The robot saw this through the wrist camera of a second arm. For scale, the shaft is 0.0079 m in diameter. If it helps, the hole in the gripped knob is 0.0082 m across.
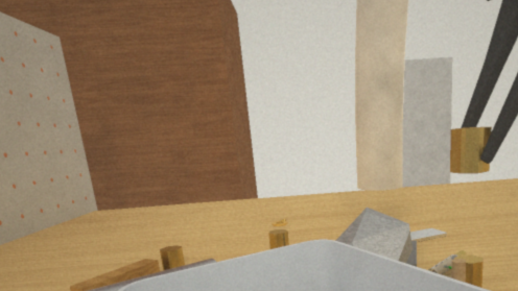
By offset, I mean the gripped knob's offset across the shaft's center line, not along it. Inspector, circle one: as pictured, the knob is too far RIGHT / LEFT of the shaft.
Right
